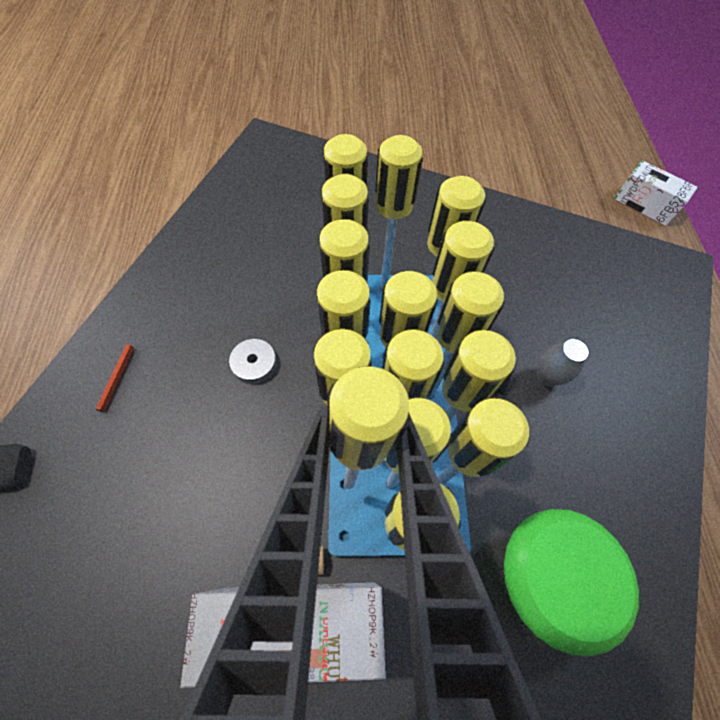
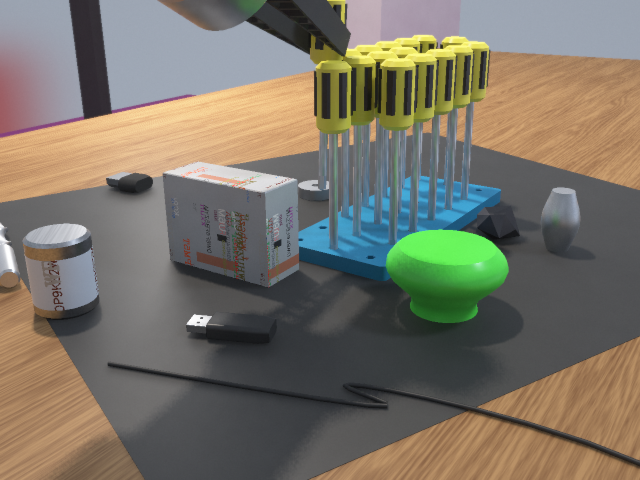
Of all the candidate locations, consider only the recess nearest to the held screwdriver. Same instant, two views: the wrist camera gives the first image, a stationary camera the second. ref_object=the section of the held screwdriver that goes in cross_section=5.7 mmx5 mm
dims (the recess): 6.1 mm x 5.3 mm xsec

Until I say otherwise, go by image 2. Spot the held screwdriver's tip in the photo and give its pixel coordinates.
(321,188)
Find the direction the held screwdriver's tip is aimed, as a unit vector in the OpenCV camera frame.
[-0.03, 0.92, 0.38]
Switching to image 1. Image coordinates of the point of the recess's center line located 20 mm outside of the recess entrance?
(344,477)
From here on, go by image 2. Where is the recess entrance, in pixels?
(323,227)
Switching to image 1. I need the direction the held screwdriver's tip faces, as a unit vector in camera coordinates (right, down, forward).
[-0.07, 0.44, 0.89]
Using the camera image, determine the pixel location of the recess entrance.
(344,484)
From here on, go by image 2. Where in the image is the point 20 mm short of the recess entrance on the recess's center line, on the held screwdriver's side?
(322,200)
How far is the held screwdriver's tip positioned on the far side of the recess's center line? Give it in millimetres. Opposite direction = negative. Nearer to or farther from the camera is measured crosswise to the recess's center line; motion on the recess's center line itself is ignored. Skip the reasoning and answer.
-6.0
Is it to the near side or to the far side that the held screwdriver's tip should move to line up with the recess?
Far side
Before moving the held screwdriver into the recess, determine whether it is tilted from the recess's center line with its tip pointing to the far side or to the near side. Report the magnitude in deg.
1° to the far side
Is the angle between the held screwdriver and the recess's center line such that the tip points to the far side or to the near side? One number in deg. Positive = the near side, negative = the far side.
-1
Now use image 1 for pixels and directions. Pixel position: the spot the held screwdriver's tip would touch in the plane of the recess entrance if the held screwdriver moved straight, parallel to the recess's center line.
(349,493)
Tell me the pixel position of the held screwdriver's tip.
(349,484)
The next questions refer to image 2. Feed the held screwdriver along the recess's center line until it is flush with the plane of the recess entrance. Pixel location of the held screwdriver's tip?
(322,230)
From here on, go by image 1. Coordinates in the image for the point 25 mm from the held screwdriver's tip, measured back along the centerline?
(351,475)
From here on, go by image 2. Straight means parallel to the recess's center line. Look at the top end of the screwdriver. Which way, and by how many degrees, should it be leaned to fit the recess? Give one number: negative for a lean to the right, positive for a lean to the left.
+2°
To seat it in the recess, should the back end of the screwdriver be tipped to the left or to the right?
left
